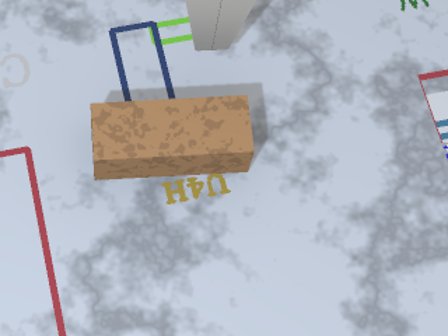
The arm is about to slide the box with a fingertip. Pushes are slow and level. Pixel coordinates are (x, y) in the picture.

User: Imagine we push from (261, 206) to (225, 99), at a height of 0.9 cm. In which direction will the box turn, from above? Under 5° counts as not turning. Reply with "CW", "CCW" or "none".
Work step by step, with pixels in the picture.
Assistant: In the picture, it goes mostly up.
The center of mass is at (170, 138).
The push's line passes right of the center of mass.
Pushing up, right of the center of mass, turns it counterclockwise.
Answer: CCW
